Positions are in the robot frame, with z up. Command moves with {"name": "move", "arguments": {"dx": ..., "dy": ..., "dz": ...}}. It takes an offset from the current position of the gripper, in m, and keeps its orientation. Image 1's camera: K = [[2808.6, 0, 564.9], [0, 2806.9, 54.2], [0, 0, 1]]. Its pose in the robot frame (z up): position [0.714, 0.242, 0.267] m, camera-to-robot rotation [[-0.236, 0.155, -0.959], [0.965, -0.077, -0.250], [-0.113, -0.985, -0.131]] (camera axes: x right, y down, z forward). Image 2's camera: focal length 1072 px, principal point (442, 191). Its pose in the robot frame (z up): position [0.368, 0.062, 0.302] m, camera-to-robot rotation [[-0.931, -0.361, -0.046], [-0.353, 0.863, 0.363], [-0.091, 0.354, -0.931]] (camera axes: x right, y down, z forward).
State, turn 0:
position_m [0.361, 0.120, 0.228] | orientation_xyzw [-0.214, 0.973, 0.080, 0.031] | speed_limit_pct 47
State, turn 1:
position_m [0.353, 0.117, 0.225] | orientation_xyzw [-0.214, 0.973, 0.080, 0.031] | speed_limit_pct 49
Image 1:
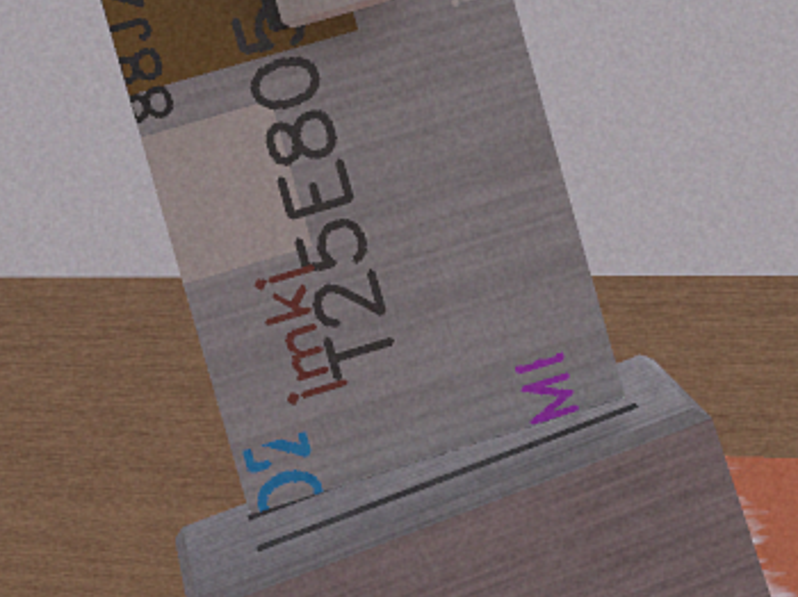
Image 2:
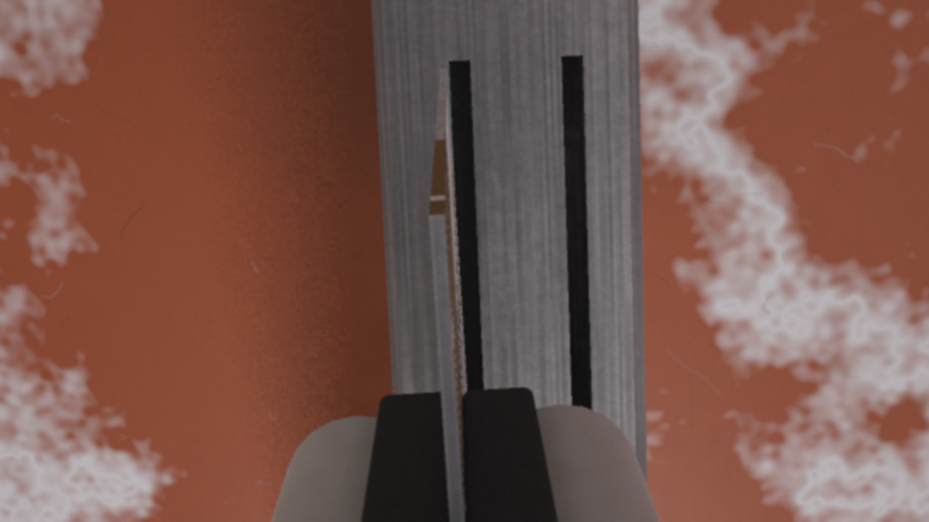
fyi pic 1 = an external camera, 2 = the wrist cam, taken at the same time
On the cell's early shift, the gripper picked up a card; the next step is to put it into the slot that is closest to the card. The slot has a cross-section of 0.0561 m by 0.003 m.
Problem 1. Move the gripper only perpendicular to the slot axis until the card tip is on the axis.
{"name": "move", "arguments": {"dx": -0.001, "dy": 0.000, "dz": 0.000}}

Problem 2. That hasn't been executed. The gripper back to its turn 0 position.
{"name": "move", "arguments": {"dx": 0.008, "dy": 0.003, "dz": 0.003}}
